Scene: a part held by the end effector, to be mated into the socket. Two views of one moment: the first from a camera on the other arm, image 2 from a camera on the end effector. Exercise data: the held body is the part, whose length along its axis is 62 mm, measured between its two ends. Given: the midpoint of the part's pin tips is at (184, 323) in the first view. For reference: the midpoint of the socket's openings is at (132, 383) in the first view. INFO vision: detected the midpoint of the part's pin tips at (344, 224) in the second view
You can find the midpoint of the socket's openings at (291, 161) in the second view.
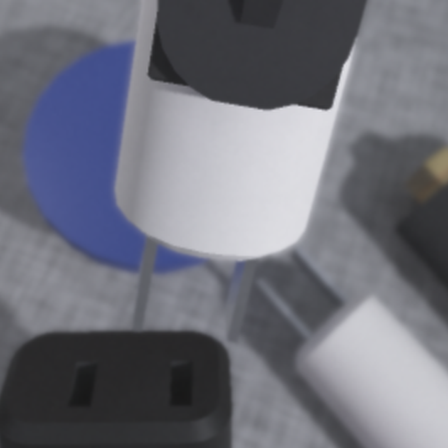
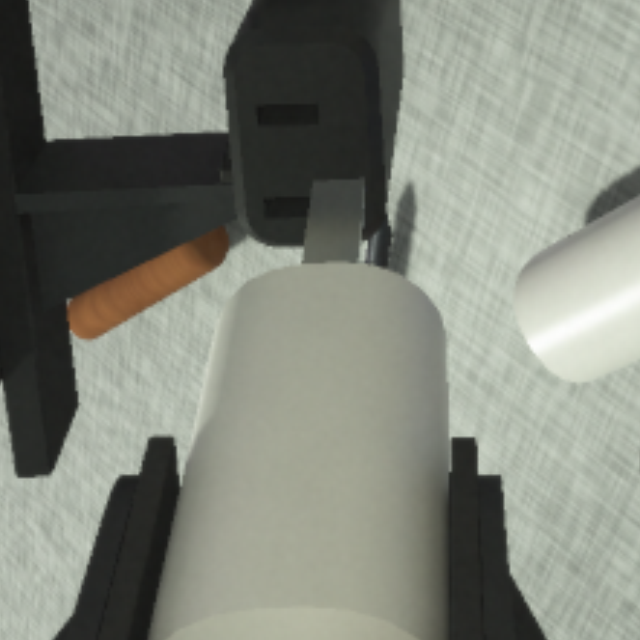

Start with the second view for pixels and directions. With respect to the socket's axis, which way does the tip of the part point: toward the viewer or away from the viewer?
Toward

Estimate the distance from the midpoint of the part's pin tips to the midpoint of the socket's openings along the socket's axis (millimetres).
4

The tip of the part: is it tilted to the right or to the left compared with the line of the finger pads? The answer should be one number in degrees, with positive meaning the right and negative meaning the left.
0

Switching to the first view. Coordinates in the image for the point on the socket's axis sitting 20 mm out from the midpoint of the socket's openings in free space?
(125, 256)

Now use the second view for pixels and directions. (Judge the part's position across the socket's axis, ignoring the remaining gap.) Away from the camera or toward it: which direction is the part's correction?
Toward the camera.

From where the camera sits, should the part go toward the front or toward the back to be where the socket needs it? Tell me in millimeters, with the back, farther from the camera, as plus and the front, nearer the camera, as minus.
-5 mm

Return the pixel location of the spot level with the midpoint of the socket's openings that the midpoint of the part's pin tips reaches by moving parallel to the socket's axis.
(347, 208)

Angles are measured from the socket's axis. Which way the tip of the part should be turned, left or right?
It should be turned to the right.

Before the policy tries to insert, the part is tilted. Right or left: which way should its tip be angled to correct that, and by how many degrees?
Right, 4 degrees

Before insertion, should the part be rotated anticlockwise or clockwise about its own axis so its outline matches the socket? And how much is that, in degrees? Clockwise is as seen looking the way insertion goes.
1° clockwise

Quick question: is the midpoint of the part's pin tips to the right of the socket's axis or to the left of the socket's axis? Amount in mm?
8 mm right

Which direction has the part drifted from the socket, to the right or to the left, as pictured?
It has drifted to the right.

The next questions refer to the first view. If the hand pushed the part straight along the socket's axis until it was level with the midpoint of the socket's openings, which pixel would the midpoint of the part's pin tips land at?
(184, 345)

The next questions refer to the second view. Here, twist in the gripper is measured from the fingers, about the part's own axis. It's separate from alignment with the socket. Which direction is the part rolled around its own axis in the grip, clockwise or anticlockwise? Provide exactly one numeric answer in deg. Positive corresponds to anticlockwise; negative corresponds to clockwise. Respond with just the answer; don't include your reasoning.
+4

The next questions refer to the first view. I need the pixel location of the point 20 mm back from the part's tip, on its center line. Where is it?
(209, 197)

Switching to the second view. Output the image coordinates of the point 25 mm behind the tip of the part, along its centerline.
(328, 380)

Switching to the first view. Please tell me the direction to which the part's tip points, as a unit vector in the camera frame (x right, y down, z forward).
[-0.17, 0.90, 0.40]

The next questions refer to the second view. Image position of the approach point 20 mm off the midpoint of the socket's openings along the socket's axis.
(266, 245)
